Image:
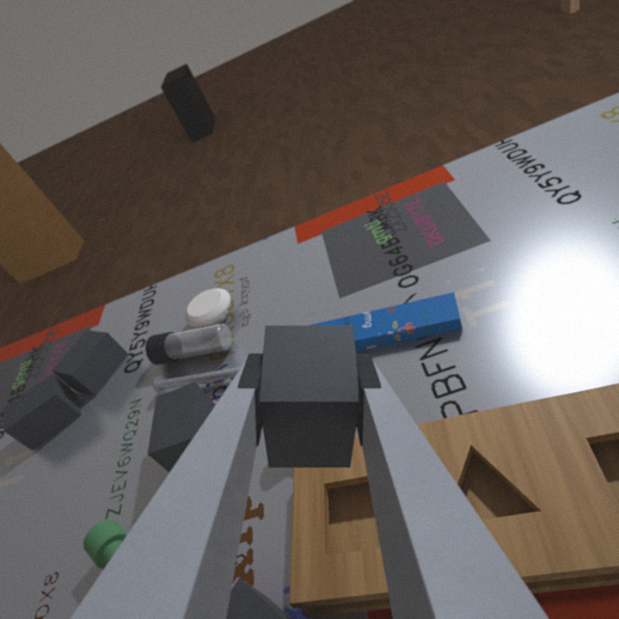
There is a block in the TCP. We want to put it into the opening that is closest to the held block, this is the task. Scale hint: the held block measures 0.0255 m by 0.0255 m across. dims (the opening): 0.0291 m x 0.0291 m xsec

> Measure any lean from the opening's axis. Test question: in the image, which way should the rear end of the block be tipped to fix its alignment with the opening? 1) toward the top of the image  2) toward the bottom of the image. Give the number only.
1

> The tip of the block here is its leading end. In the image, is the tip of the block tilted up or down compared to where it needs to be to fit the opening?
up

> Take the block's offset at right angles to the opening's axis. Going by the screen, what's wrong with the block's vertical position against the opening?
It's high

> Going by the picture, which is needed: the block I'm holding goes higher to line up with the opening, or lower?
lower

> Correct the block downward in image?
Yes

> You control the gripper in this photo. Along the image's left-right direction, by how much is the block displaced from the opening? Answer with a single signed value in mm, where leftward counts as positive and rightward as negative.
-0.8 mm

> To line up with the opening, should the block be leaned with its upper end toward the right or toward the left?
Its upper end should be leaned toward the left.
